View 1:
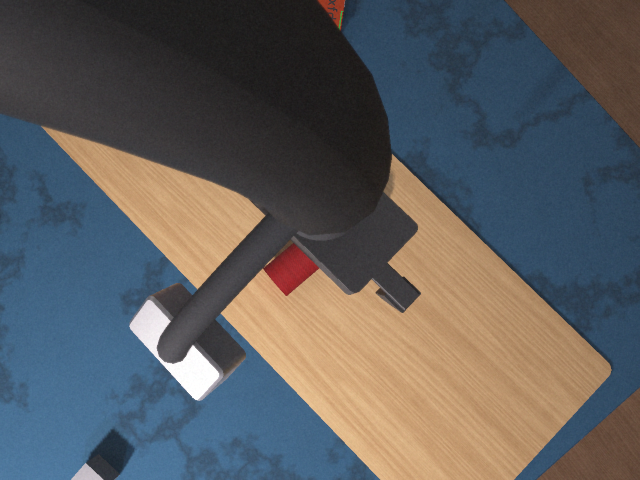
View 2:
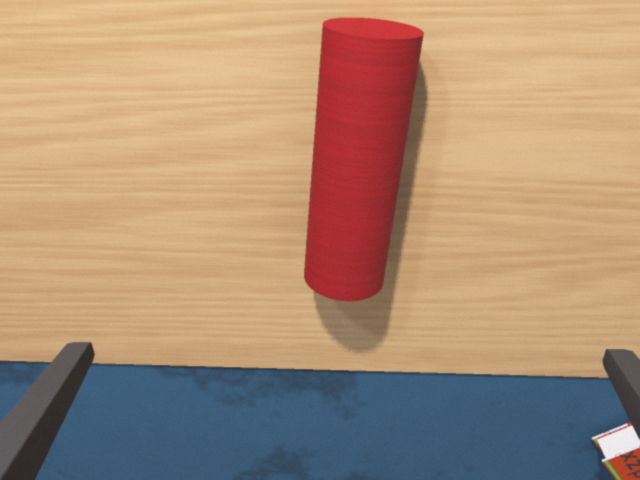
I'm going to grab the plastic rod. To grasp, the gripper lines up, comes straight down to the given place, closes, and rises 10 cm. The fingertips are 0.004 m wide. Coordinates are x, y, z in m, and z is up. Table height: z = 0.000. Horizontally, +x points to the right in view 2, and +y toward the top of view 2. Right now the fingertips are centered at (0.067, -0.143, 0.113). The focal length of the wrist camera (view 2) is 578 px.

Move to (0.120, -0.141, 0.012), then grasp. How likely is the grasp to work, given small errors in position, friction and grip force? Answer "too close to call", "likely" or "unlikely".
unlikely
